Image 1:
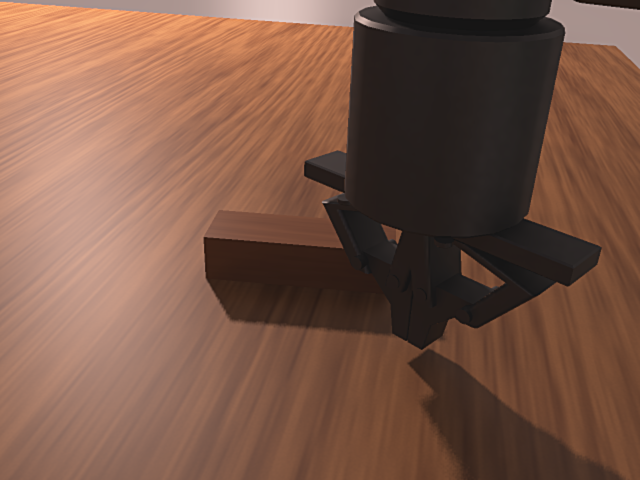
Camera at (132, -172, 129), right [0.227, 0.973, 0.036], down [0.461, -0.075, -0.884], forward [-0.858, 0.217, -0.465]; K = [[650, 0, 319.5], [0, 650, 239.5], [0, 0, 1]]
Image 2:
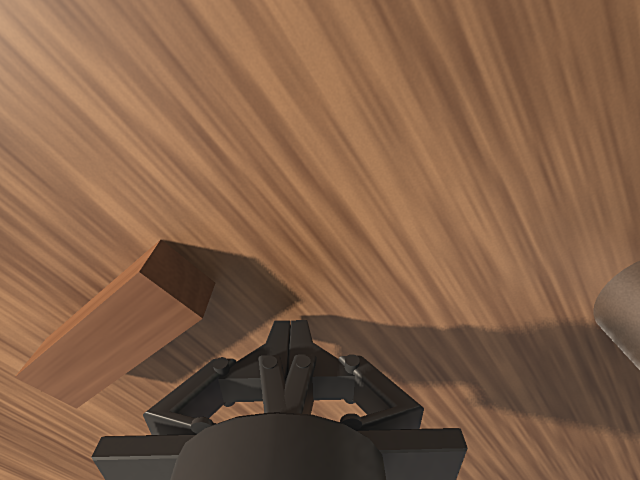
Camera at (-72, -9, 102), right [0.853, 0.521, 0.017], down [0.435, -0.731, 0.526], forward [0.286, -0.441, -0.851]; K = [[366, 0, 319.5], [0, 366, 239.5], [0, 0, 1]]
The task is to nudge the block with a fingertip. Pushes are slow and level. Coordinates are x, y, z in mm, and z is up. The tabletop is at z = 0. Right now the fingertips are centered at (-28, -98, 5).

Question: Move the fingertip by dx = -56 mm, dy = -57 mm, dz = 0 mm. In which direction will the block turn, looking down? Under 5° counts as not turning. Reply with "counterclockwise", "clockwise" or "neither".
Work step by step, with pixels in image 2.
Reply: The push goes from (291, 331) to (95, 369).
In image 2, it goes mostly left.
The center of mass is at (115, 329). Projected to the push's height, it's at (120, 322).
The push's line passes below the center of mass.
Pushing left, below the center of mass, turns it clockwise.
Answer: clockwise

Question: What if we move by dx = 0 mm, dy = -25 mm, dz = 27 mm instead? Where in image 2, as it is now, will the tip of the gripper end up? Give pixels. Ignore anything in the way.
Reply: (251, 438)
